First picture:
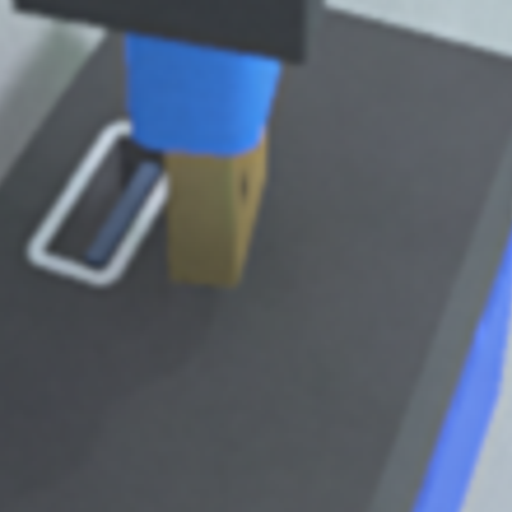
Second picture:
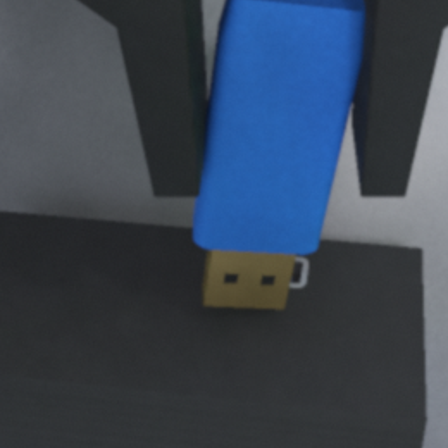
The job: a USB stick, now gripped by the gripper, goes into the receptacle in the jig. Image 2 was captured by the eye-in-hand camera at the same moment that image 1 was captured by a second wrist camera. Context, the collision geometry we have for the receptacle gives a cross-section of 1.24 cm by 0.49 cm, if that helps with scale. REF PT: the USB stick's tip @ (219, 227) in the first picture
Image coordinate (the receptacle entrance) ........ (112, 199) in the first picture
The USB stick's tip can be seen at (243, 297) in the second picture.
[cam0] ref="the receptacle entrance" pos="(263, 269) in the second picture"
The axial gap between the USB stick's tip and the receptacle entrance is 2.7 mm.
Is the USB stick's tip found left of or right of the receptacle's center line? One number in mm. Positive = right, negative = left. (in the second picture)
-3
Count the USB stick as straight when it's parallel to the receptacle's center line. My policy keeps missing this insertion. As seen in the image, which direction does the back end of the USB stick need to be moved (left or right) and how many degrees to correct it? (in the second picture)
Left, 9 degrees
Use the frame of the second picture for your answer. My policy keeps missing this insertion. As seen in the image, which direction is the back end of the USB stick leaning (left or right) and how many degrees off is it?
Right, 9 degrees
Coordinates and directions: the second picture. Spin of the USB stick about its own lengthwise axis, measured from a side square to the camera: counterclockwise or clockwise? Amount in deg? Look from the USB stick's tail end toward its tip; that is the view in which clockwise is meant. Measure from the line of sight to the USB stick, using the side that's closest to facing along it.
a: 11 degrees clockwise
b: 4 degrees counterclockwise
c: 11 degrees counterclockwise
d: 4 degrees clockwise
c
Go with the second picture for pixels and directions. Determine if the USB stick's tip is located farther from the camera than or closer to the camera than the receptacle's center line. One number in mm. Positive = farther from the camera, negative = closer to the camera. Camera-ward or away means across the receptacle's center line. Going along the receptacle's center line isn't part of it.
-8
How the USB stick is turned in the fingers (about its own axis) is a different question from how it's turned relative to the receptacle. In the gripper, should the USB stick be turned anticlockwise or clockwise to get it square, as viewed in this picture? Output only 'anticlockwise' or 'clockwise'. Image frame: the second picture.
clockwise
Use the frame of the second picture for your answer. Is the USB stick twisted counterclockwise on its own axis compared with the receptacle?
Yes
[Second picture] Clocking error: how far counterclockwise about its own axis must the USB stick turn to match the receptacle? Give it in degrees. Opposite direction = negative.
-13
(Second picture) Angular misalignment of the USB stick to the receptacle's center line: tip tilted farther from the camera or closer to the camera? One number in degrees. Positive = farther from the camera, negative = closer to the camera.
-3
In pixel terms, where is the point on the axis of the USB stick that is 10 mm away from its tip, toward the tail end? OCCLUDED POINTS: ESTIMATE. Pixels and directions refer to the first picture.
(216, 103)
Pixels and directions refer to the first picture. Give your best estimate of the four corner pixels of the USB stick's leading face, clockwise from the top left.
(202, 169), (265, 175), (237, 290), (168, 283)
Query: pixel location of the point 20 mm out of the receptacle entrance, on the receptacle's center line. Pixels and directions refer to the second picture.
(261, 169)
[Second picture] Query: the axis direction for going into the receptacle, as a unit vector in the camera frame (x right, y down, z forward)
[-0.01, 0.83, 0.56]
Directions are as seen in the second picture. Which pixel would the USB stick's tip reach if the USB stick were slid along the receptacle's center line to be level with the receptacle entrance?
(243, 310)
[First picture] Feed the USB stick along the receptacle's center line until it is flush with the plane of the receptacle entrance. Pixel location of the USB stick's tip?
(219, 254)
